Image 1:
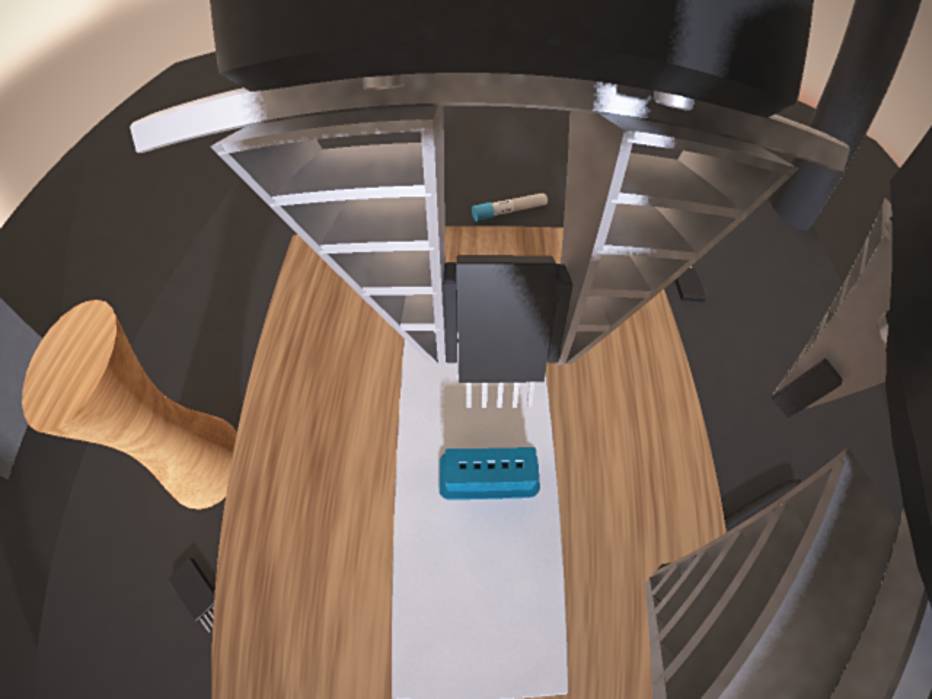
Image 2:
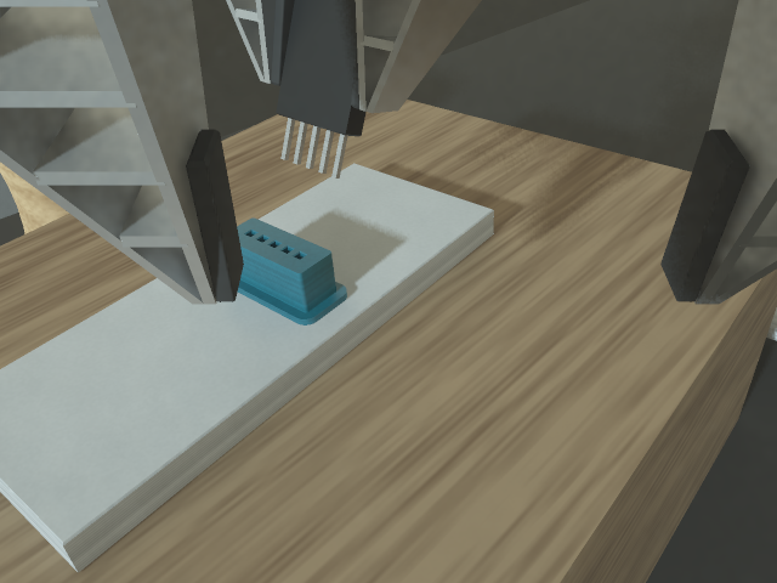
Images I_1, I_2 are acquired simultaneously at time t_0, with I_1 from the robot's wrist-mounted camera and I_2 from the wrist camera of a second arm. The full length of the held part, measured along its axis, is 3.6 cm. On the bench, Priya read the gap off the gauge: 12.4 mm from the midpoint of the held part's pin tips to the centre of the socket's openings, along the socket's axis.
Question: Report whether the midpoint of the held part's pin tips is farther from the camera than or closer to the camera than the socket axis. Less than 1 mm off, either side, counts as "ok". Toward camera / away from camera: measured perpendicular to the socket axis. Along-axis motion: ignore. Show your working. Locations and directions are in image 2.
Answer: Image 2: lower end at (309, 168), socket at (274, 243)
Image 1: lower end at (499, 406), socket at (491, 465)
Let g be the gap along the axis, d the offset away from image 2's camera, and s the offset to the right in image 2
s ≈ 9.0 mm
In image 2 it looks 13.2 mm out along the axis: 0.85 g + 0.53 d - 0.02 s = 13.2
In image 1 it looks -1.0 mm across the axis (right is positive): -0.9 d + 0.44 s = -1.0
Solving: g = 12.3 mm, d = 5.5 mm
Answer: farther
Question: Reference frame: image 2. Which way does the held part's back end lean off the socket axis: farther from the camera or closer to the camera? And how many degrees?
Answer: 17 degrees farther
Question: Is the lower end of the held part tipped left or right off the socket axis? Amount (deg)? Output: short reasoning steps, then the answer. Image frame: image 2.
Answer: Lower end at (309, 168)
20 mm back along its center line: (329, 62)
If it were straight, that would be at (295, 66)
The difference has a component of 35.9 px right
At about 5.52 px/mm, that's 35.9 / 5.52 = 6.5 mm
Its back end leans asin(6.5 / 20) = 19° that way, so its lower end points left
Answer: 19 degrees left
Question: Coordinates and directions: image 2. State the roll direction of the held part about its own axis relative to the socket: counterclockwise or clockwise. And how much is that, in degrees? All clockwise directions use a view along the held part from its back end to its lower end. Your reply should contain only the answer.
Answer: 1 degree clockwise
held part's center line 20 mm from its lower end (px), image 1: (503, 331)
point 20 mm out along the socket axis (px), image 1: (497, 437)
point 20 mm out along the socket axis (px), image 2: (257, 150)
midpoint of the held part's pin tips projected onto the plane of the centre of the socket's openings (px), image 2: (317, 222)
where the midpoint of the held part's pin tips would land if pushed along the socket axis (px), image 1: (495, 426)
